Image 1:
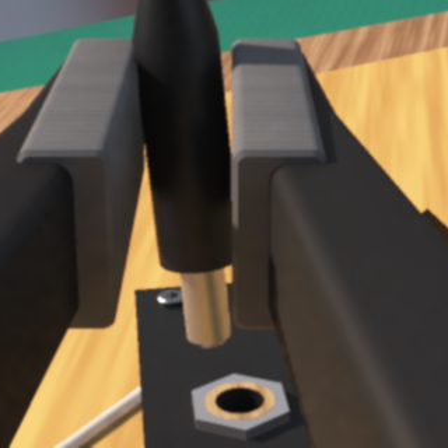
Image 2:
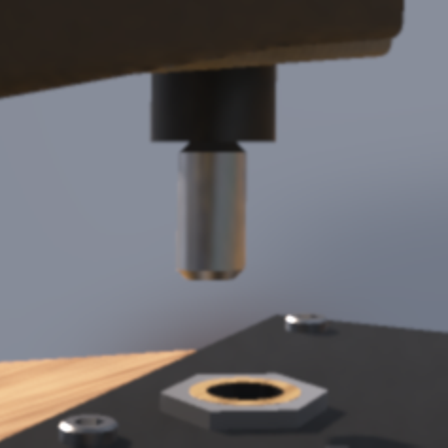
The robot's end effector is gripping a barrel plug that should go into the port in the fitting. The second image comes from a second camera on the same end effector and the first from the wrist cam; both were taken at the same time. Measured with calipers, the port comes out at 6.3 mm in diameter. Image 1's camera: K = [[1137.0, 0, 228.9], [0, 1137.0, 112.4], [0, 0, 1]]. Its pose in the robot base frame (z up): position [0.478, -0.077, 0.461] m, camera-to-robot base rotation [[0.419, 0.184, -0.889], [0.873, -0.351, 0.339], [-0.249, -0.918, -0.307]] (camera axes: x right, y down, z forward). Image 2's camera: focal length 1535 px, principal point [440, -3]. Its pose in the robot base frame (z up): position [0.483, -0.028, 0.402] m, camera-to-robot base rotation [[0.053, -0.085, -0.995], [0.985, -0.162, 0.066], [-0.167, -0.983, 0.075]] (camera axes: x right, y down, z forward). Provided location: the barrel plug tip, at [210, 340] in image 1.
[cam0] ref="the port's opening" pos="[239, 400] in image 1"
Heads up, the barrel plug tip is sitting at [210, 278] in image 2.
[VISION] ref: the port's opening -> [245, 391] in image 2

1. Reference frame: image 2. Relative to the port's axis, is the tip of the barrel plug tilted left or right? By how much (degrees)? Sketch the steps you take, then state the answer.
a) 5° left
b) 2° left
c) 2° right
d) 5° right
Tip at [210, 278]
10 mm back along its center line: [212, 154]
If it were straight, that would be at [216, 155]
The difference has a component of 4.1 px left
At about 12.46 px/mm, that's 4.1 / 12.46 = 0.3 mm
Its tail end leans asin(0.3 / 10) = 2° that way, so its tip points right
Final answer: c
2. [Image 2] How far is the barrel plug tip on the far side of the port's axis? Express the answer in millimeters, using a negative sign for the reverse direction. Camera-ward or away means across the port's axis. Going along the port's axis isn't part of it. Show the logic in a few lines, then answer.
Image 2: tip at [210, 278], port at [245, 391]
Image 1: tip at [210, 340], port at [239, 400]
Let g be the gap along the axis, d the offset away from image 2's camera, and s the offset to the right in image 2
s ≈ -3.2 mm
In image 2 it looks 8.8 mm out along the axis: 0.97 g + 0.24 d = 8.8
In image 1 it looks -3.4 mm across the axis (right is positive): -0.48 d + 0.87 s = -3.4
Solving: g = 8.8 mm, d = 1.3 mm
Final answer: 1.3
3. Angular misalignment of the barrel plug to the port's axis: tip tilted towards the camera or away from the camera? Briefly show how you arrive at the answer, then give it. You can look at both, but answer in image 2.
Tip at [210, 278]
10 mm back along its center line: [212, 154]
If it were straight, that would be at [216, 155]
The difference has a component of 1.0 px away from the camera
At about 1.17 px/mm, that's 1.0 / 1.17 = 0.9 mm
Its tail end leans asin(0.9 / 10) = 5° that way, so its tip points towards the camera
Final answer: towards
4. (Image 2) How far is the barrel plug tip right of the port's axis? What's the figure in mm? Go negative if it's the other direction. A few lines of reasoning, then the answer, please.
Tip at [210, 278], port at [245, 391]
Gap along the axis ≈ 8.7 mm
Pushed straight in, it lands at [205, 386]
Its miss has a component of 40.1 px left
Scale that way ≈ 12.56 px/mm
Offset = 40.1 / 12.56 = 3.2 mm
Final answer: -3.2
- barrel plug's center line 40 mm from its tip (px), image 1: [173, 22]
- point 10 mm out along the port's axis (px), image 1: [237, 329]
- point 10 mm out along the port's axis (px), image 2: [251, 266]
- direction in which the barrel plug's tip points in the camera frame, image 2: [0.00, 1.00, -0.09]
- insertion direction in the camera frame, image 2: [-0.05, 1.00, -0.01]
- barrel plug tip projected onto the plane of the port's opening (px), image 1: [212, 403]
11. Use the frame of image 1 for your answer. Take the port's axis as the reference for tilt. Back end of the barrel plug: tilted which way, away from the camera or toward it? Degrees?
Away from the camera, 3°
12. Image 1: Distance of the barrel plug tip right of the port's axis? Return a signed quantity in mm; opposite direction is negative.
-3.5
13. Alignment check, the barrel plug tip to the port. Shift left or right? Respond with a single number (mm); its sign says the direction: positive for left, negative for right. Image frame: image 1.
-3.5
